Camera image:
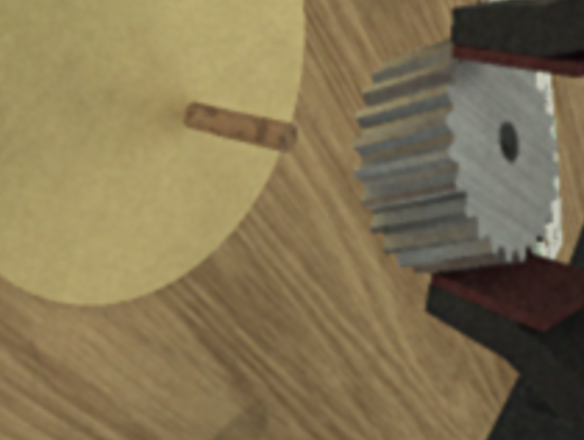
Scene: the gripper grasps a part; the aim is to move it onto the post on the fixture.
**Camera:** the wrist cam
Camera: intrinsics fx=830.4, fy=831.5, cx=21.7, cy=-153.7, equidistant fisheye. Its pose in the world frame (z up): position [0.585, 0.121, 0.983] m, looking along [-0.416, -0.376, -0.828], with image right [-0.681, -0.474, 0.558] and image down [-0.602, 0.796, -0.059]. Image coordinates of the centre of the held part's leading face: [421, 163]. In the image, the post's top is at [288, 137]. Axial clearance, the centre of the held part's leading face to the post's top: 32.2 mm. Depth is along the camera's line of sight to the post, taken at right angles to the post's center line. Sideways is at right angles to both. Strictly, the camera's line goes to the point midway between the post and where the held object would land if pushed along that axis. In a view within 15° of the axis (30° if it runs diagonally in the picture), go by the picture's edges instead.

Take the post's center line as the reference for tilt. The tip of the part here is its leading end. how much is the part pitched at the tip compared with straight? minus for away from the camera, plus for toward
-9°

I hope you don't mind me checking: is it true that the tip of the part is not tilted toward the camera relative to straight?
Yes

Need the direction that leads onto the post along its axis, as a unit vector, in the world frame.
[0.00, 0.00, -1.00]

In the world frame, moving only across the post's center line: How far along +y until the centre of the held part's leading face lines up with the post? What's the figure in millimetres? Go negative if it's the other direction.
1

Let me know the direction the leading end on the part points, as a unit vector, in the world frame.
[-0.23, 0.28, -0.93]

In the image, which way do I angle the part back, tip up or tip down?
Tip up

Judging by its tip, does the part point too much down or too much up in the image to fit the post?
down

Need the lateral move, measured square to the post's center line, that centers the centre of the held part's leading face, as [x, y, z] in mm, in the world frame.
[1.1, 0.8, 0.0]
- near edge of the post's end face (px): [279, 135]
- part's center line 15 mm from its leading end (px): [487, 147]
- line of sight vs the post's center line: 54 deg
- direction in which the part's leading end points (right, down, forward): [-0.50, 0.42, 0.76]
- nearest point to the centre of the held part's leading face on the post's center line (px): [417, 165]
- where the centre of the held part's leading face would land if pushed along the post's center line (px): [292, 136]
